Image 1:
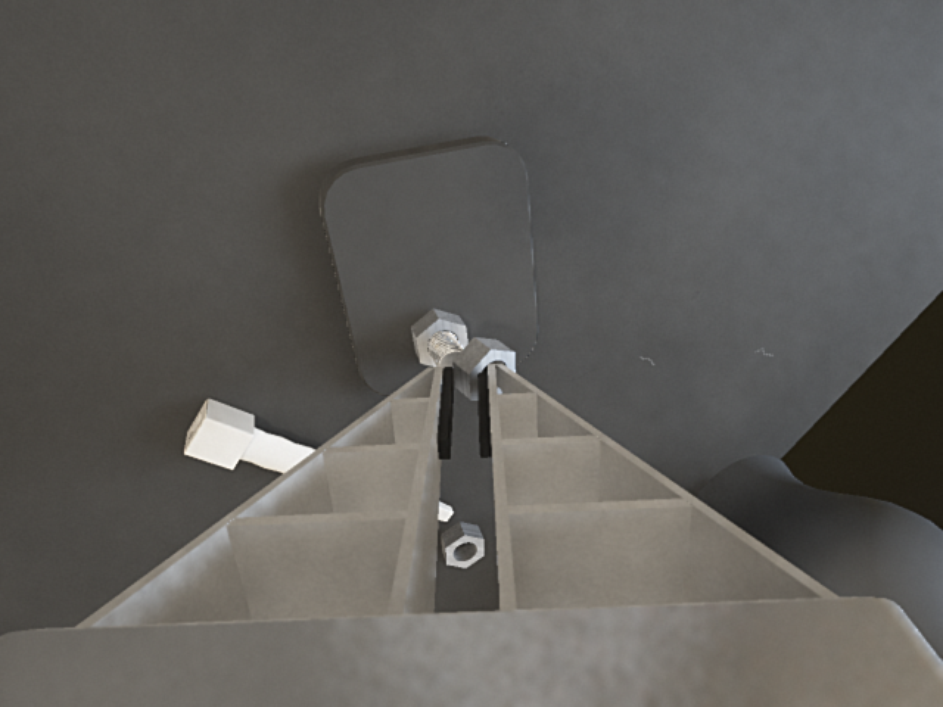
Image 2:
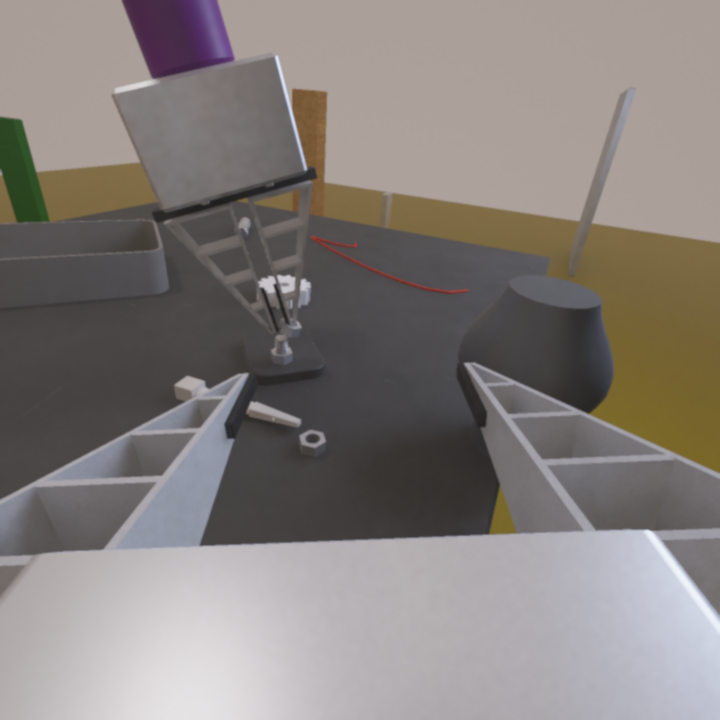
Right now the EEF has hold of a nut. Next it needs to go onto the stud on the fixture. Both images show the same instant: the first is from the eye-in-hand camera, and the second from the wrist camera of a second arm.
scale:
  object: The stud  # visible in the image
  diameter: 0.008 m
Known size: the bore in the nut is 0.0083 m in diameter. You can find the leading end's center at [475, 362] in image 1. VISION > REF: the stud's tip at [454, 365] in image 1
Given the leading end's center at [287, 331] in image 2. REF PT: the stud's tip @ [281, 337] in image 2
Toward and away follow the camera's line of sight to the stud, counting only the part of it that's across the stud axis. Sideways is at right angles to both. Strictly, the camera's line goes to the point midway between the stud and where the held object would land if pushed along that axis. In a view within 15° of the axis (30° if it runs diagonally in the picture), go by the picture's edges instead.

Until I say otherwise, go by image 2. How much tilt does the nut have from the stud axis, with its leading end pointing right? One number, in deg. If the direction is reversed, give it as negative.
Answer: -19.4

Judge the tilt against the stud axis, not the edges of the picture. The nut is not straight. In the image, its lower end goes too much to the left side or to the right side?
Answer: left

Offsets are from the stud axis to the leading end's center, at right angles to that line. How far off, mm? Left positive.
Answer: -4 mm

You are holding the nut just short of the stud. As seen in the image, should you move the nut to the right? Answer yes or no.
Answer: No

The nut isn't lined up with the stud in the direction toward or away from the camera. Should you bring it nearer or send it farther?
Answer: Nearer

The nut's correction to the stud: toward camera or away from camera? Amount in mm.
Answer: Toward camera, 2 mm.
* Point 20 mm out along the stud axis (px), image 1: [478, 409]
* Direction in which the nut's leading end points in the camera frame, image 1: [-0.58, -0.44, 0.69]
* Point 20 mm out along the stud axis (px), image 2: [280, 309]
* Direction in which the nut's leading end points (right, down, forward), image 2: [-0.40, 0.80, 0.44]
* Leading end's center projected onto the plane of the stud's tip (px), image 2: [287, 335]
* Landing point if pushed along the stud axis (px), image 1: [471, 356]
